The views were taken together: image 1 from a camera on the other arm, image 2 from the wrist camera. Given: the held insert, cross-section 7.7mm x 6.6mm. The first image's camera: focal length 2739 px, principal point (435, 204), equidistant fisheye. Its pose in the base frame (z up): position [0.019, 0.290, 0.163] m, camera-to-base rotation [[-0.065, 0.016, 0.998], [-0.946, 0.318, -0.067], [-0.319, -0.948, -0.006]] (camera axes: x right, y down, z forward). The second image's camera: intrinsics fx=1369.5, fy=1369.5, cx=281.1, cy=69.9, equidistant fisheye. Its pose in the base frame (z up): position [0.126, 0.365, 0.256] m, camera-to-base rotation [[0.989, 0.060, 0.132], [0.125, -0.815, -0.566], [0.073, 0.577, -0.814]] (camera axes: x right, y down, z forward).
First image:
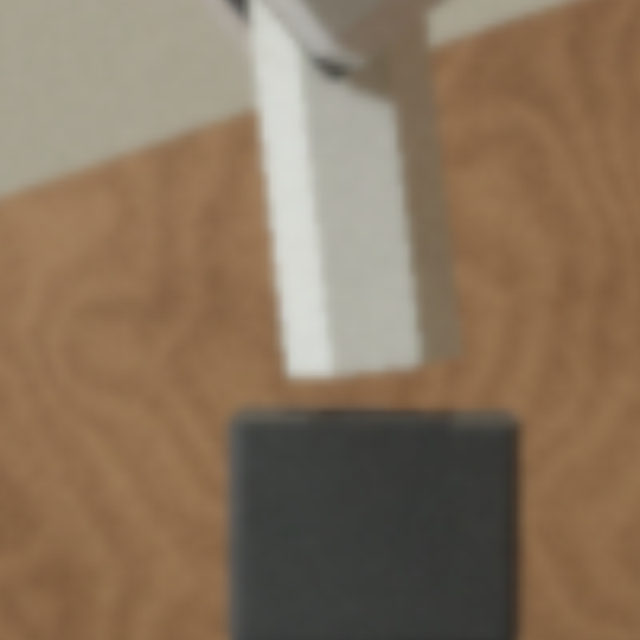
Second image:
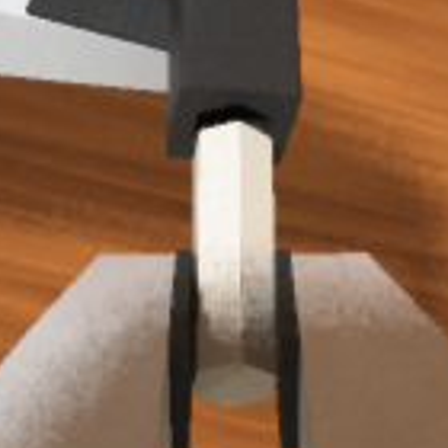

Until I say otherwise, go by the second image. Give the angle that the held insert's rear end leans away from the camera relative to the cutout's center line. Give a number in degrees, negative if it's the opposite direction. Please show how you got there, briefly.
Tip at (232, 147)
20 mm back along its center line: (233, 330)
If it were straight, that would be at (234, 343)
The difference has a component of 11.3 px nearer to the camera
At about 4.87 px/mm, that's 11.3 / 4.87 = 2.3 mm
Its rear end leans asin(2.3 / 20) = 7° that way, so its tip points further from the camera
So: -7

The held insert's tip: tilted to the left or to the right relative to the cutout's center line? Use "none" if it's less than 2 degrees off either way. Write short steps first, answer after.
Tip at (232, 147)
20 mm back along its center line: (233, 330)
If it were straight, that would be at (234, 343)
The difference has a component of 0.9 px to the left
At about 11.77 px/mm, that's 0.9 / 11.77 = 0.1 mm
Its rear end leans asin(0.1 / 20) = 0° that way
So: none

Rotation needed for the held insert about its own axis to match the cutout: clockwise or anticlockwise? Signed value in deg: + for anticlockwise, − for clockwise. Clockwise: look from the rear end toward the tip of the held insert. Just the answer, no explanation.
0
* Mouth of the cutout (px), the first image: (375, 415)
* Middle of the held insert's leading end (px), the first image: (376, 365)
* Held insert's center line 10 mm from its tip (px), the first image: (351, 138)
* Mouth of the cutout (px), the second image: (232, 127)
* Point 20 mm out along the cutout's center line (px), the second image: (234, 320)
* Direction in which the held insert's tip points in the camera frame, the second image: [-0.03, -0.74, 0.67]
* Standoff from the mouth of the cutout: 2.2 mm
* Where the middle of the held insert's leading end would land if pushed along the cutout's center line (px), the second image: (232, 127)
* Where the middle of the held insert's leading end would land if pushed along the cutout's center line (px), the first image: (375, 415)
